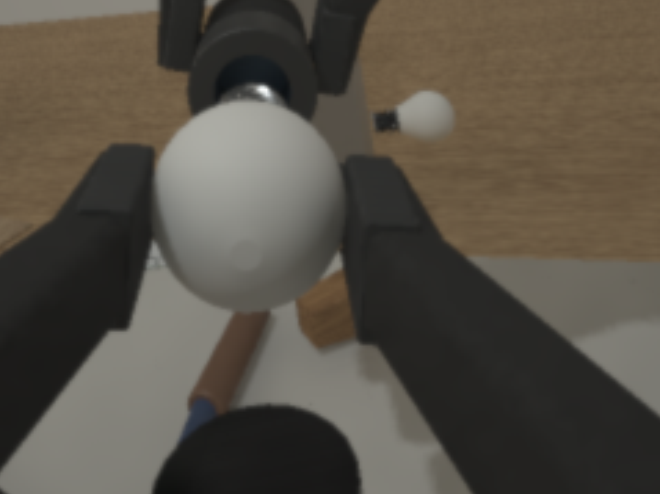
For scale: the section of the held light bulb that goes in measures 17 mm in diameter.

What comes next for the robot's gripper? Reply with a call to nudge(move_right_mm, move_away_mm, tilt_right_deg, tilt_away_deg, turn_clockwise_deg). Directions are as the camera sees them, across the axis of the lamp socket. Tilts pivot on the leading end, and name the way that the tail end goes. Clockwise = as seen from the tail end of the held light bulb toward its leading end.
nudge(0.0, -2.6, 0, 0, 0)
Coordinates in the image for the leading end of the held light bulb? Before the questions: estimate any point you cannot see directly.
[251, 119]
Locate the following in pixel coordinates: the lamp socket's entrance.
[252, 92]
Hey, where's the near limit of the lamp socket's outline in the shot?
[253, 54]
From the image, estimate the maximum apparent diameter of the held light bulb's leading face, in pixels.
70 px
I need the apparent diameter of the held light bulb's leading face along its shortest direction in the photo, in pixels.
68 px
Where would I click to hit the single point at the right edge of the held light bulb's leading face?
[286, 121]
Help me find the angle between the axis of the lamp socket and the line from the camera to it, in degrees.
19°
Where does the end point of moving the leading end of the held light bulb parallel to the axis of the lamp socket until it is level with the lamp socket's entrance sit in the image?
[251, 103]
